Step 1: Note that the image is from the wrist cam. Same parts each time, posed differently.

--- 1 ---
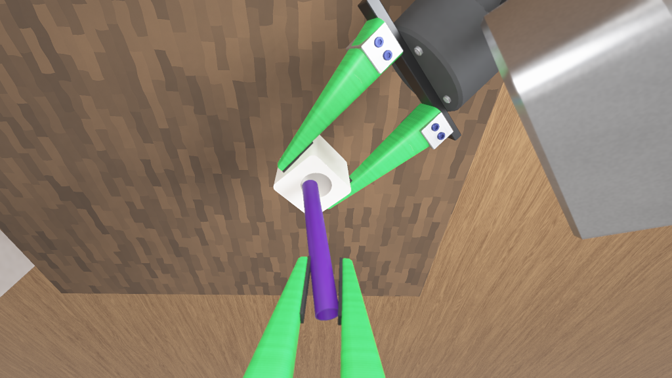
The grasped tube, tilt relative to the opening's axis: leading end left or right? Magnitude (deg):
Left, 7 deg
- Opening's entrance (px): [316, 185]
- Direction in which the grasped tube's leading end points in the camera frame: [-0.16, -0.63, 0.76]

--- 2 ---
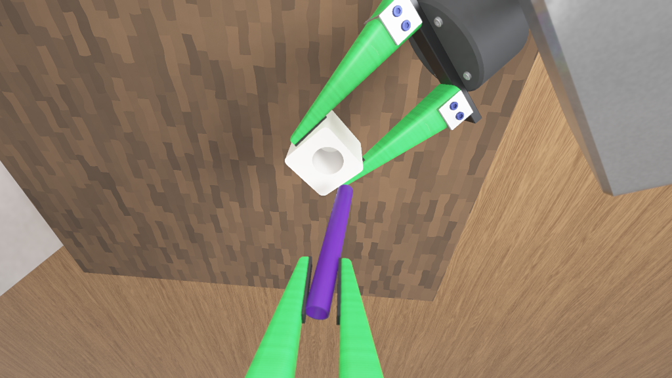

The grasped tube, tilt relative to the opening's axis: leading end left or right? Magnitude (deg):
Right, 8 deg
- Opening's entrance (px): [327, 161]
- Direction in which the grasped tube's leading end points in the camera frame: [0.17, -0.58, 0.79]

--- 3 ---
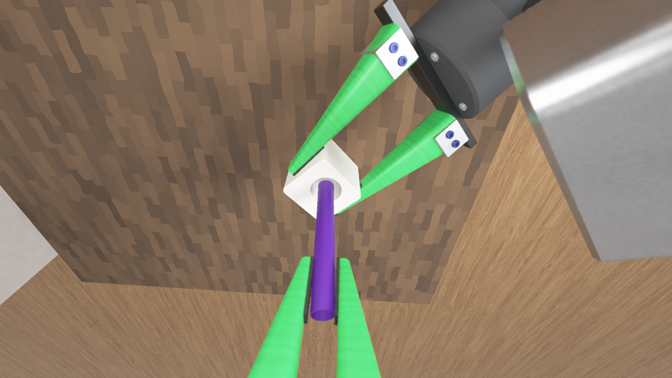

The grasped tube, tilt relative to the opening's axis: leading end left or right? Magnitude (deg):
Left, 2 deg
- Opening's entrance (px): [326, 190]
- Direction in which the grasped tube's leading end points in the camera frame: [-0.01, -0.63, 0.77]

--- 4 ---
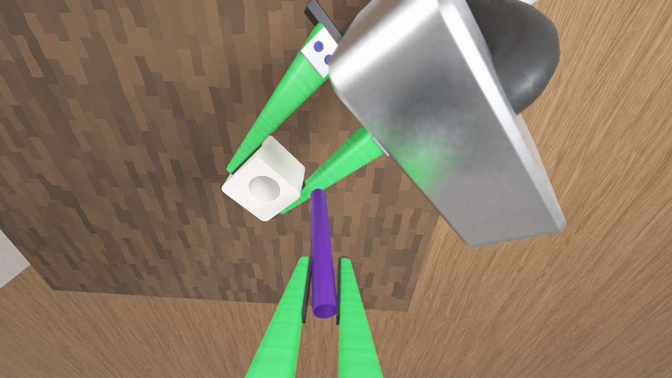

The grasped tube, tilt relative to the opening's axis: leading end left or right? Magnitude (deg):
Left, 5 deg
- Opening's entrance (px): [264, 189]
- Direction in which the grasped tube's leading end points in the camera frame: [-0.09, -0.53, 0.84]

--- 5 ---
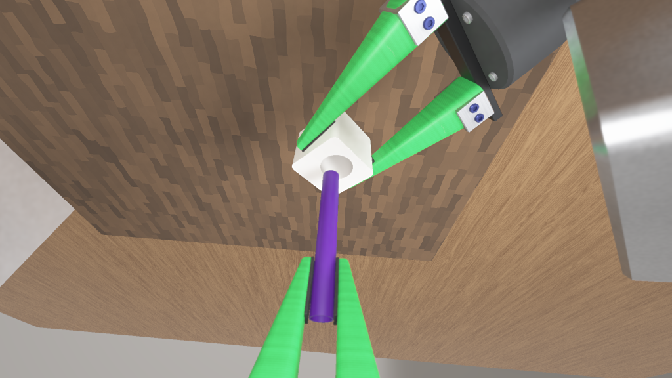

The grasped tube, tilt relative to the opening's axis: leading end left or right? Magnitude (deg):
0 deg
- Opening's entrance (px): [336, 167]
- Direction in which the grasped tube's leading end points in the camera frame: [0.04, -0.74, 0.67]

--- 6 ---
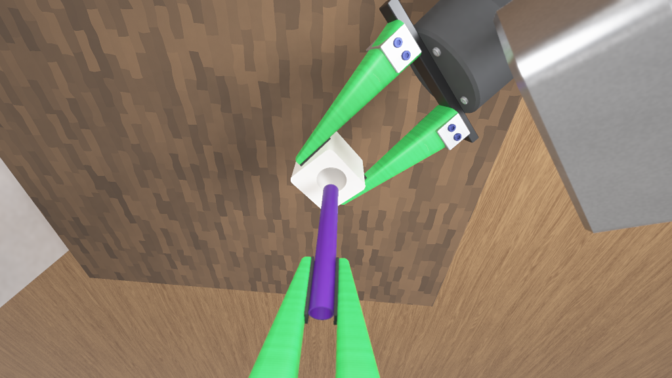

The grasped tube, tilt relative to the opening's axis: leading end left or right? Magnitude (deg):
0 deg
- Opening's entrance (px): [331, 180]
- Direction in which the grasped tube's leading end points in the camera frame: [0.03, -0.59, 0.81]

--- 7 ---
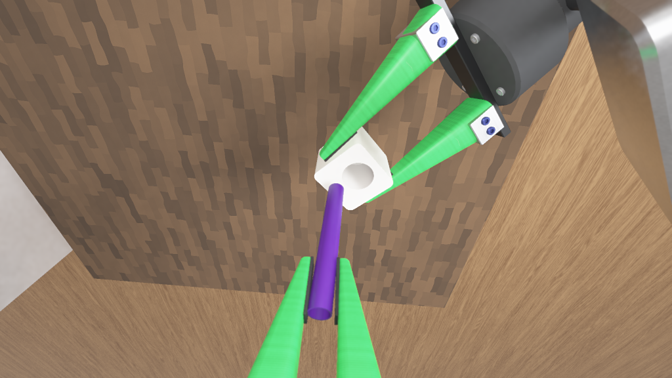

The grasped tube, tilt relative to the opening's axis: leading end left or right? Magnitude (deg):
Right, 3 deg
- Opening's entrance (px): [357, 176]
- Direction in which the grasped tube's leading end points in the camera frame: [0.08, -0.60, 0.80]

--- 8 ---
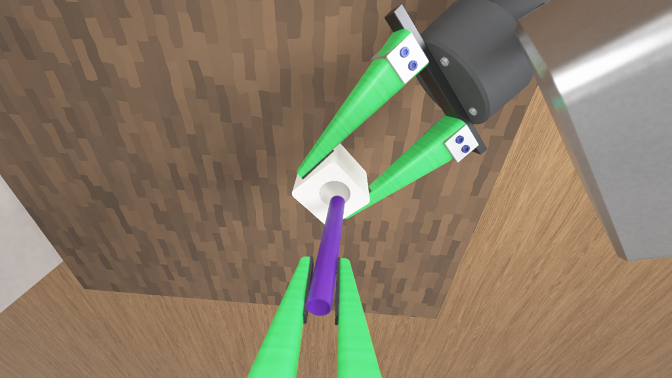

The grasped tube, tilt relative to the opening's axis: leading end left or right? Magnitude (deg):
Right, 4 deg
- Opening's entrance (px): [334, 194]
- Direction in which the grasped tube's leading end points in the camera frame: [0.09, -0.45, 0.89]
